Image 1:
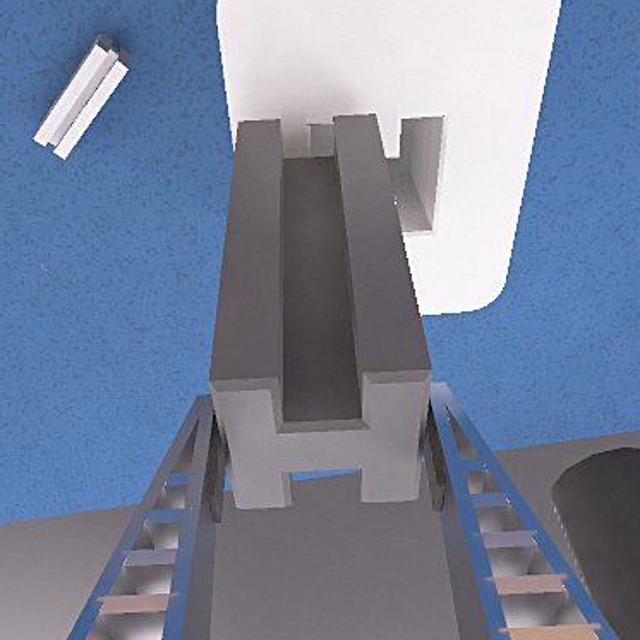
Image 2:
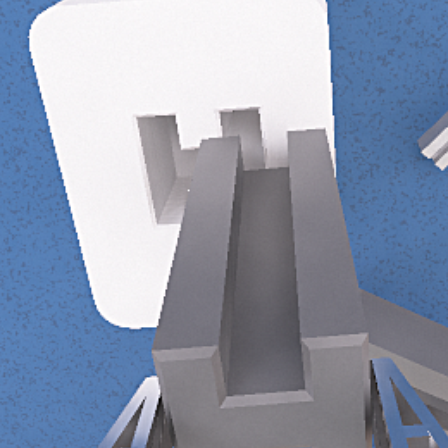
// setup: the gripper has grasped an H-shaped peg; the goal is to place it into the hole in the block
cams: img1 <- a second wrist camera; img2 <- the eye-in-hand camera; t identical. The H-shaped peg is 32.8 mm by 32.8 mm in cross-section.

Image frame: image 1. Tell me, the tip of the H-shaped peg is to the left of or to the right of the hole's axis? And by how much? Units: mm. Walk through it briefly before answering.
Leading end at (310, 177), hole at (376, 183)
Gap along the axis ≈ 2.7 mm
Pushed straight in, it lands at (309, 172)
Its miss has a component of 62.7 px to the left
Scale that way ≈ 3.85 px/mm
Offset = 62.7 / 3.85 = 16.3 mm
Answer: 16.3 mm left
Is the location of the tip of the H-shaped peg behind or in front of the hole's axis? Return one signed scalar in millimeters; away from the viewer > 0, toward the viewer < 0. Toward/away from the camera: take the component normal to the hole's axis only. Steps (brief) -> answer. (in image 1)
Image 1: leading end at (310, 177), hole at (376, 183)
Image 2: leading end at (269, 187), hole at (205, 171)
Let g be the gap along the axis, d the offset away from image 1's camera, and s the offset to the right in image 1
s ≈ -16.3 mm
In image 1 it looks -6.8 mm out along the axis: 0.52 g + 0.85 d + 0.07 s = -6.8
In image 2 it looks -1.4 mm out along the axis: 0.44 g - 0.73 d + 0.53 s = -1.4
Solving: g = 2.7 mm, d = -8.3 mm
Answer: -8.3
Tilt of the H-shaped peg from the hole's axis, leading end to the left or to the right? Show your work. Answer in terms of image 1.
Leading end at (310, 177)
50 mm back along its center line: (316, 301)
If it were straight, that would be at (330, 301)
The difference has a component of 13.9 px to the left
At about 4.92 px/mm, that's 13.9 / 4.92 = 2.8 mm
Its tail end leans asin(2.8 / 50) = 3° that way, so its leading end points to the right
Answer: right
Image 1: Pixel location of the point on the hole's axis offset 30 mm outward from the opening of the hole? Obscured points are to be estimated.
(396, 248)
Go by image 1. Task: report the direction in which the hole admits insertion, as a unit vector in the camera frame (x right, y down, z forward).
[-0.09, -0.69, 0.71]
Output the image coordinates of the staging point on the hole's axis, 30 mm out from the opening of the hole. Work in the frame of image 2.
(187, 223)
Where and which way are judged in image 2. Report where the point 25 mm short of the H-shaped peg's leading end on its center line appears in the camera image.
(269, 232)
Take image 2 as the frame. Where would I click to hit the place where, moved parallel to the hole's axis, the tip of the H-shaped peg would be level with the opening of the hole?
(269, 183)
